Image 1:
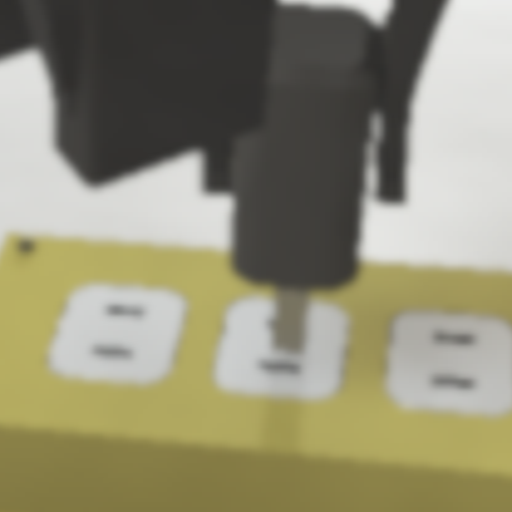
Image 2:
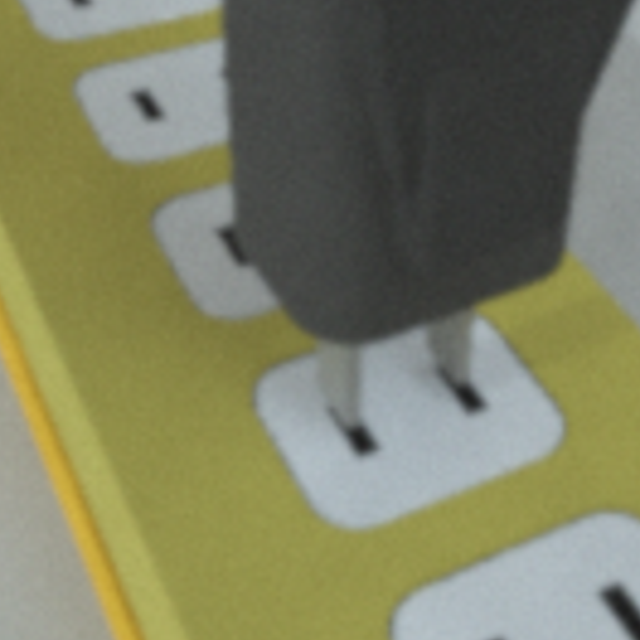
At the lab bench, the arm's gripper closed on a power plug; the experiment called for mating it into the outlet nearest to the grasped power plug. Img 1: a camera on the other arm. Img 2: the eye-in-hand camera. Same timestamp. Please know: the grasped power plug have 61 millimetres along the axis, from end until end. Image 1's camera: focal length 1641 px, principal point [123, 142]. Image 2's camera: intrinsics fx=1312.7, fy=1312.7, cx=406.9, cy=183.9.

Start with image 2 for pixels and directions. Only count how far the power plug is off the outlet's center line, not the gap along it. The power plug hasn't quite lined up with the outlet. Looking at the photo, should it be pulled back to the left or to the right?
It should be pulled back to the right.
